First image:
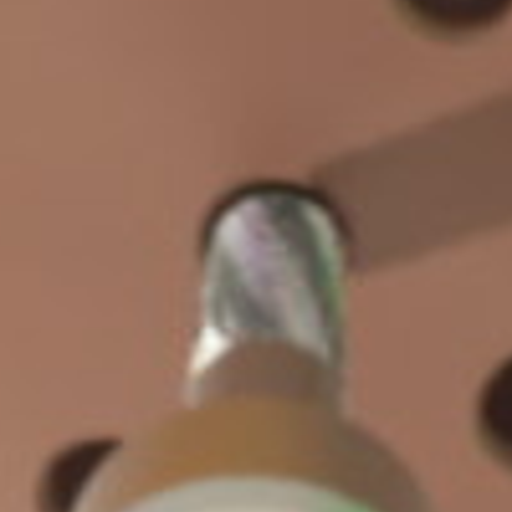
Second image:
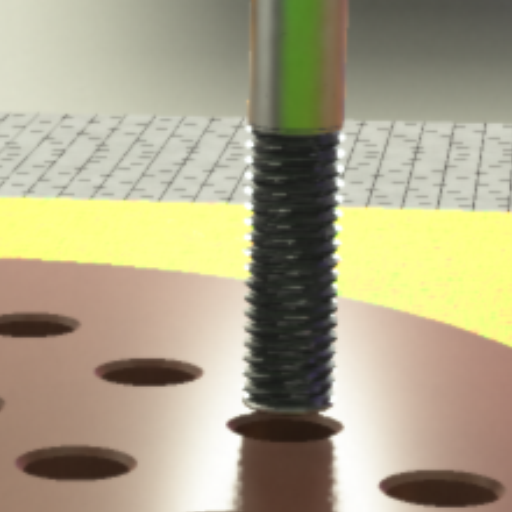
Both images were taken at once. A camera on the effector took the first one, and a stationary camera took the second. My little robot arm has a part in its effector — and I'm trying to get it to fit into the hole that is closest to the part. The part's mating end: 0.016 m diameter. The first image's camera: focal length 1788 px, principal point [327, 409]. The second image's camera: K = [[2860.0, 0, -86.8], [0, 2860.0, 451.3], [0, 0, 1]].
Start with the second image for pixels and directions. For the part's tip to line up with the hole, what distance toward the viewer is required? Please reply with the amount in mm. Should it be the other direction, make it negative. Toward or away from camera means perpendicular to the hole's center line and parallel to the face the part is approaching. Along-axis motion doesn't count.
-0.2
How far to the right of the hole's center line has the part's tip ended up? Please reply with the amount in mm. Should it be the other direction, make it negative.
0.4
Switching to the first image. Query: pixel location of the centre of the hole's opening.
[276, 248]
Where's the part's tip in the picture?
[276, 254]
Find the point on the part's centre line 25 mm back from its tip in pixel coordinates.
[271, 328]
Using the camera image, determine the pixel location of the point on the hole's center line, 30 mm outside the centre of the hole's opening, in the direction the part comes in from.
[271, 336]
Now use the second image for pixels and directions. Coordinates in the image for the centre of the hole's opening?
[284, 425]
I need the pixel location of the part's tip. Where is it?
[287, 404]
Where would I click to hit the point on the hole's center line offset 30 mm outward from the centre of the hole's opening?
[289, 250]
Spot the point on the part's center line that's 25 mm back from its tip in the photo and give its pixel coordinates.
[292, 258]
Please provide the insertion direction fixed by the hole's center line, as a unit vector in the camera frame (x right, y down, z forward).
[0.01, 0.96, 0.28]
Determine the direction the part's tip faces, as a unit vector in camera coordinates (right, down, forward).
[0.01, 0.96, 0.28]
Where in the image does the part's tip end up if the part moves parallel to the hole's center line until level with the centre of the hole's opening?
[287, 426]
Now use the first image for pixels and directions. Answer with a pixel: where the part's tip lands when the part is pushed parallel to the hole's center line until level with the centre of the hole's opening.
[277, 244]
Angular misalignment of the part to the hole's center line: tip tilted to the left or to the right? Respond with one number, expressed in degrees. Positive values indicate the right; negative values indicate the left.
0
